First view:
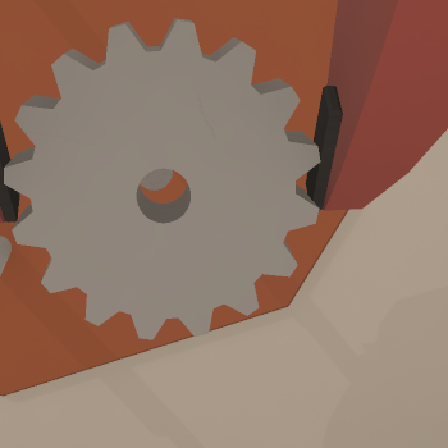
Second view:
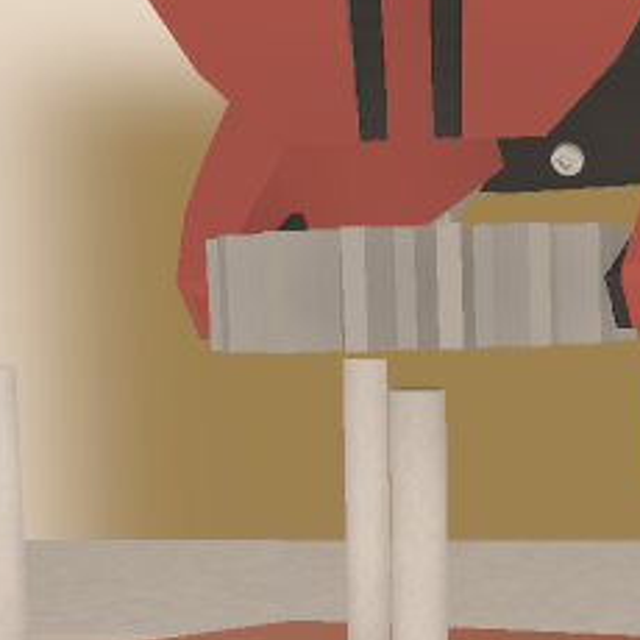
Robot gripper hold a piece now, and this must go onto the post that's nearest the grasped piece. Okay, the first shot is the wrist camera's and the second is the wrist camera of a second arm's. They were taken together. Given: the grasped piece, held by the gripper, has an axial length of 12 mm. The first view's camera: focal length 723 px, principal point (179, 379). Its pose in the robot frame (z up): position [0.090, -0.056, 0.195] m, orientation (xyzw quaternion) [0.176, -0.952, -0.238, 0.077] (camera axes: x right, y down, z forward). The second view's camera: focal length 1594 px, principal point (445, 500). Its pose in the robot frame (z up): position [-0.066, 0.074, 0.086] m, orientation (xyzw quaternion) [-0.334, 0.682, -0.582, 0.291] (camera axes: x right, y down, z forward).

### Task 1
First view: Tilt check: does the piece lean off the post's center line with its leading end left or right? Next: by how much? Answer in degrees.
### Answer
2 degrees right

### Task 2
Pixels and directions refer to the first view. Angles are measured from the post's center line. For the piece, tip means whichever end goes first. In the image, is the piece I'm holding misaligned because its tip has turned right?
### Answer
Yes

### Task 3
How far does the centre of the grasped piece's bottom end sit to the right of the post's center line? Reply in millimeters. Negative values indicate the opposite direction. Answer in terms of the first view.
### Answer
1.3

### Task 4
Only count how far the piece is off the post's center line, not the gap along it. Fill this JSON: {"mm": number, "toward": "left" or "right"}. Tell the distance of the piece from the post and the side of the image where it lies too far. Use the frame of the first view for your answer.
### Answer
{"mm": 1.3, "toward": "right"}

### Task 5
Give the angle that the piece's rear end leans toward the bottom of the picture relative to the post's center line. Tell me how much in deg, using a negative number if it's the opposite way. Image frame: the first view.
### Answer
-1

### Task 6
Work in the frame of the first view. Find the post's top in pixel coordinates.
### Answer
(154, 171)

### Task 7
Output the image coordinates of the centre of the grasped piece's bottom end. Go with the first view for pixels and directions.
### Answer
(162, 178)

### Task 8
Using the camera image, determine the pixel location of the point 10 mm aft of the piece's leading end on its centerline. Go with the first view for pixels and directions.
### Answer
(163, 193)

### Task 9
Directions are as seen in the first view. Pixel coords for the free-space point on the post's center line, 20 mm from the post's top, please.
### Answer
(158, 203)

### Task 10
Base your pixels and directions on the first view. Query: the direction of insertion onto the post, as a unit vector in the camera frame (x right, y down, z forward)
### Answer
[-0.06, -0.48, 0.88]

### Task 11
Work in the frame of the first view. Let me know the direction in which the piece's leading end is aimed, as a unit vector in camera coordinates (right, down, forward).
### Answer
[-0.03, -0.47, 0.88]

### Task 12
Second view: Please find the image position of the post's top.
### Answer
(417, 389)

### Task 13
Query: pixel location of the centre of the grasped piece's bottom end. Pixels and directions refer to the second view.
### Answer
(426, 344)

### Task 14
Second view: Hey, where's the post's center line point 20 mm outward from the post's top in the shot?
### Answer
(415, 205)

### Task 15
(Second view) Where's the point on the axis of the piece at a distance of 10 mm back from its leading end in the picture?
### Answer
(424, 252)

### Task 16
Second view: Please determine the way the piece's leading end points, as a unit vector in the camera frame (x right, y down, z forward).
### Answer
[0.03, 0.99, 0.12]

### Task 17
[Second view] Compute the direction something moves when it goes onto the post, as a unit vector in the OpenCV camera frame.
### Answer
[0.01, 0.99, 0.15]

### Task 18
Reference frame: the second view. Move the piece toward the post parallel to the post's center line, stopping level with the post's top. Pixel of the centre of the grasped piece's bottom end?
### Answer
(427, 389)

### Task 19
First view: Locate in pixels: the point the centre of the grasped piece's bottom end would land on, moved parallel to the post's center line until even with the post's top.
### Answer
(161, 171)

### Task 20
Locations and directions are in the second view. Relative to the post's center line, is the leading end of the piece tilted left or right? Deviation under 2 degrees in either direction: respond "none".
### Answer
none

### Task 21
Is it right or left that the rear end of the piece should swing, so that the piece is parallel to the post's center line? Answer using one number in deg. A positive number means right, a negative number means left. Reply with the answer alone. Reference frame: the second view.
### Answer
1
